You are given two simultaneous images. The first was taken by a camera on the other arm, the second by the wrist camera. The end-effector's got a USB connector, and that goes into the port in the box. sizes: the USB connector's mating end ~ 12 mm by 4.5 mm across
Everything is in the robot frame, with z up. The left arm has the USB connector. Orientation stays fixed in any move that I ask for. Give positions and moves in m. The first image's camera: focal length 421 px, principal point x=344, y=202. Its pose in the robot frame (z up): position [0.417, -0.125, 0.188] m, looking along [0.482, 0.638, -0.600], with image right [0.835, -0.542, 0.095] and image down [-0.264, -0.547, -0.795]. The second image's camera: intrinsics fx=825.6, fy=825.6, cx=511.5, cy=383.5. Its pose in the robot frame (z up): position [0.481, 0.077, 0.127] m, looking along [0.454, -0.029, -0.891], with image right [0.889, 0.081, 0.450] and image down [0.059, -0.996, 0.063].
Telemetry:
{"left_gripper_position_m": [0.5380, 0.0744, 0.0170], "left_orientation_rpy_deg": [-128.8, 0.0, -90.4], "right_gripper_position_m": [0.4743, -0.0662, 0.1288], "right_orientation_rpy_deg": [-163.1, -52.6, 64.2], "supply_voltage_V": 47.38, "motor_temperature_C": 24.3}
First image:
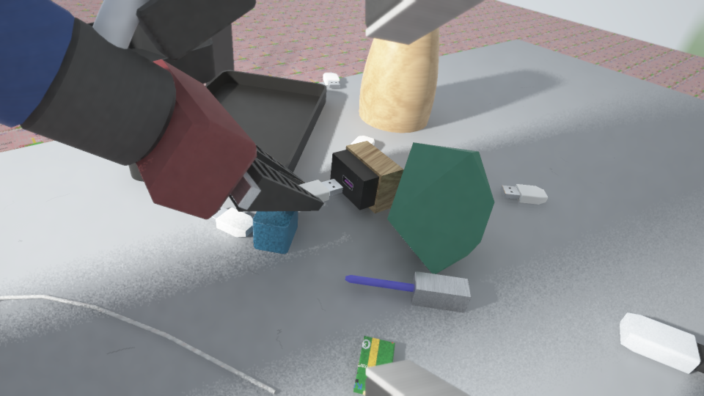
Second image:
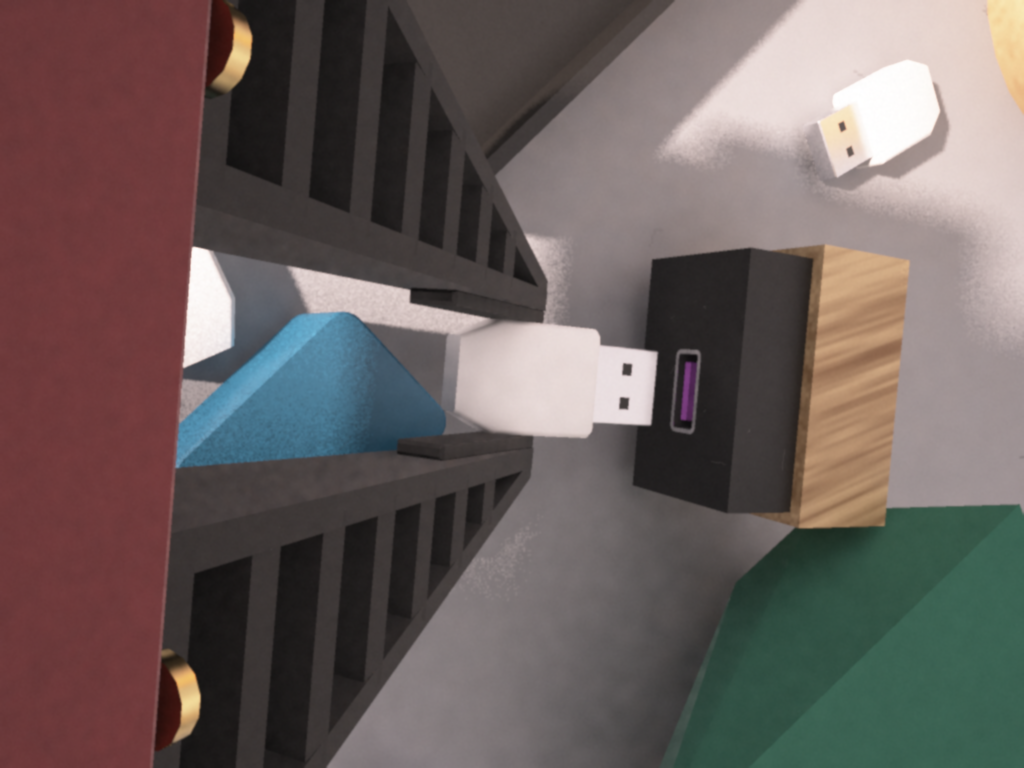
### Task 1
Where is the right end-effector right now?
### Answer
[0.4743, -0.0662, 0.1288]
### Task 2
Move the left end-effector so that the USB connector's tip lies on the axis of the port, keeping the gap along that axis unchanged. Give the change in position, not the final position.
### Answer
[0.0000, -0.0001, 0.0001]
